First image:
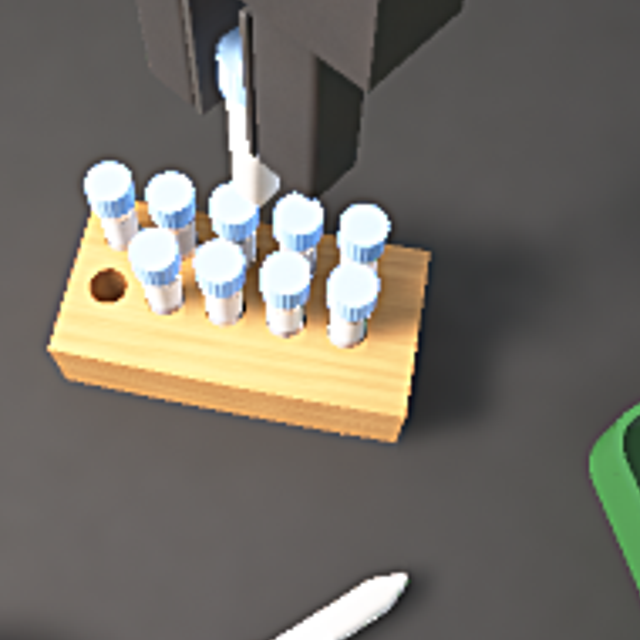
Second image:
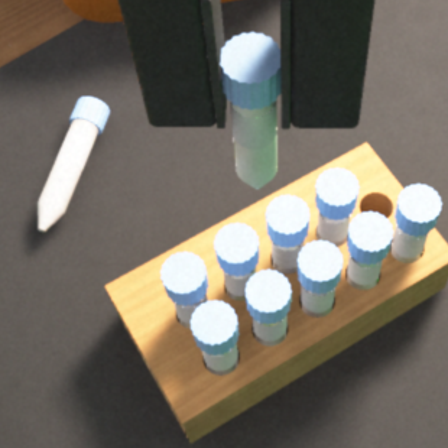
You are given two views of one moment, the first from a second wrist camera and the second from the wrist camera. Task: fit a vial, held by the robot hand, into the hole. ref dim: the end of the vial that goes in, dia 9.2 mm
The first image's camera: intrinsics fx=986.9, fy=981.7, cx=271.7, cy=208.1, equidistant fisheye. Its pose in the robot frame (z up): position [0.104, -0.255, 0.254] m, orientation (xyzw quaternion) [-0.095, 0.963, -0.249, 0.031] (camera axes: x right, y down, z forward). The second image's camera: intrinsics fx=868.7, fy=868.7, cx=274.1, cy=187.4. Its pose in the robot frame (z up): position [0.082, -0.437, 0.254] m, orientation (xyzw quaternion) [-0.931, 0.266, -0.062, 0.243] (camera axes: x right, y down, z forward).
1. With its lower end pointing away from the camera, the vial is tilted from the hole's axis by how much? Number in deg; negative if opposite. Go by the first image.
-1.0
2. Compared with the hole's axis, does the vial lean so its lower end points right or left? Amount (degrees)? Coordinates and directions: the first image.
0.7° left
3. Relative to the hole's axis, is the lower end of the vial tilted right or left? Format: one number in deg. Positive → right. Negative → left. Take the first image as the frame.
-0.7
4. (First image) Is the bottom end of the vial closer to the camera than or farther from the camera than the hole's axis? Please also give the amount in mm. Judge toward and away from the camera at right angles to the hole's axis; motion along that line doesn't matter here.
15.8 mm closer
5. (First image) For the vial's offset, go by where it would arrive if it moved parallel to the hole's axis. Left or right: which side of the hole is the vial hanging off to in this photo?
right
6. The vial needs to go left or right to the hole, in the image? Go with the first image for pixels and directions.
Left
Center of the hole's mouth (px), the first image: (108, 286)
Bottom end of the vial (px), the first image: (257, 202)
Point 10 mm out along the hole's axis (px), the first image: (101, 269)
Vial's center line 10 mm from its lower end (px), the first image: (256, 176)
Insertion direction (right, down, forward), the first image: [0.01, 0.49, 0.87]
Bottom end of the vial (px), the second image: (257, 184)
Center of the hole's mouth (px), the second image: (376, 207)
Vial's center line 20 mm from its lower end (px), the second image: (255, 140)
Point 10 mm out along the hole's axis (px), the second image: (379, 190)
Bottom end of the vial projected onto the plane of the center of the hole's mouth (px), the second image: (263, 278)
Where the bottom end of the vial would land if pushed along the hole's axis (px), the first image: (263, 308)
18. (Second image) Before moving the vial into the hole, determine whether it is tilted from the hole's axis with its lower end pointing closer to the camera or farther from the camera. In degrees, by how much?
1.1° farther
